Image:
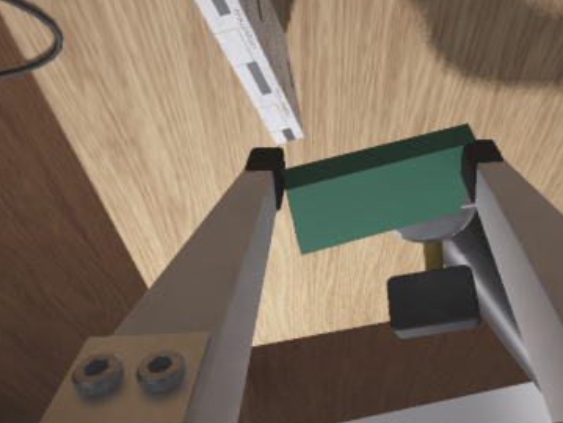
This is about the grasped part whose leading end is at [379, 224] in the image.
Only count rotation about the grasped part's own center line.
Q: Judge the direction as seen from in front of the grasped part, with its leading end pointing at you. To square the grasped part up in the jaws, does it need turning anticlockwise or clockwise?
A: Anticlockwise
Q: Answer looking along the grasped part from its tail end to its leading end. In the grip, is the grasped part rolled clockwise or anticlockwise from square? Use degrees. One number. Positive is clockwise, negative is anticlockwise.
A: -15
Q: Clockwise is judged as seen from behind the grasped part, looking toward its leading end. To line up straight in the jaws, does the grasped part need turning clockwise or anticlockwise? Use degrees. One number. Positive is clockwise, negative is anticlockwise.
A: 15
